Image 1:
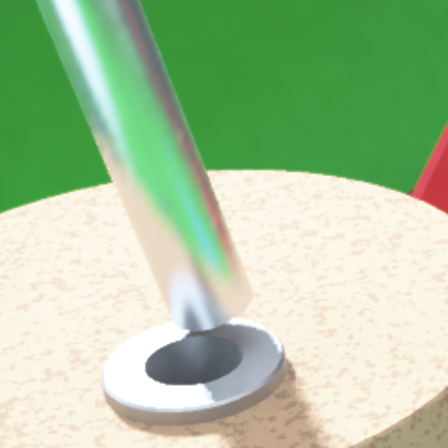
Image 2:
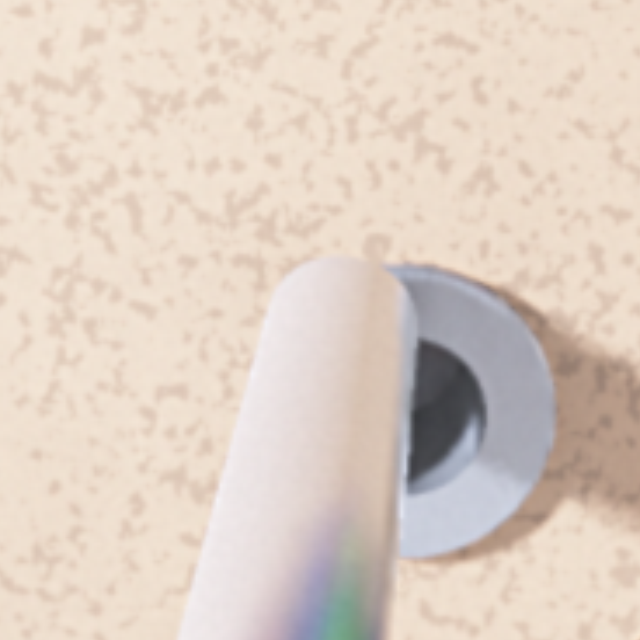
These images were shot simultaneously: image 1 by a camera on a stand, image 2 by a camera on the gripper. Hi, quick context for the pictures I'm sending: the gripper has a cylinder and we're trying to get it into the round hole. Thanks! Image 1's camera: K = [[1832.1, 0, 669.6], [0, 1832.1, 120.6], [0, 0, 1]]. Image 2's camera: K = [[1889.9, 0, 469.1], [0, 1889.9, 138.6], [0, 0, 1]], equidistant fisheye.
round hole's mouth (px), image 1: (193, 360)
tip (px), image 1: (212, 304)
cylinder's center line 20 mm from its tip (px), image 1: (163, 185)
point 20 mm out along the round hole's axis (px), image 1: (175, 227)
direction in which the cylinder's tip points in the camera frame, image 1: [0.20, 0.84, 0.50]
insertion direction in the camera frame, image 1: [0.01, 0.92, 0.40]
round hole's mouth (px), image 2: (405, 417)
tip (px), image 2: (342, 326)
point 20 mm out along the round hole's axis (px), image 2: (416, 485)
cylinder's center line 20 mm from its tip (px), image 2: (321, 443)
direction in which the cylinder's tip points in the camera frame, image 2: [0.01, -0.30, 0.96]
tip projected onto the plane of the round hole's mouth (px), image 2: (341, 318)
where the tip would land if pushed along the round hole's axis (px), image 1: (215, 325)
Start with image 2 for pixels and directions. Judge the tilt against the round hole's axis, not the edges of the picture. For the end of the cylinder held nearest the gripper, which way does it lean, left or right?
left
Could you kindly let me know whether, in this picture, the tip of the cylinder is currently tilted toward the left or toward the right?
The tip is tilted toward the right.
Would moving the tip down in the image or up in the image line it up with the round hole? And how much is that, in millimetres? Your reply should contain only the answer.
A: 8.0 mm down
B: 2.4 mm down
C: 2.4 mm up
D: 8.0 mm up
A
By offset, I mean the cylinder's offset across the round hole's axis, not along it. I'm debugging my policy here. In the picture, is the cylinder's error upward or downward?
Upward
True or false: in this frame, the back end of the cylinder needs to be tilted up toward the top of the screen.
True
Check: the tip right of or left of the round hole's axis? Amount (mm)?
4.9 mm left
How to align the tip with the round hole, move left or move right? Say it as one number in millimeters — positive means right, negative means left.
4.9
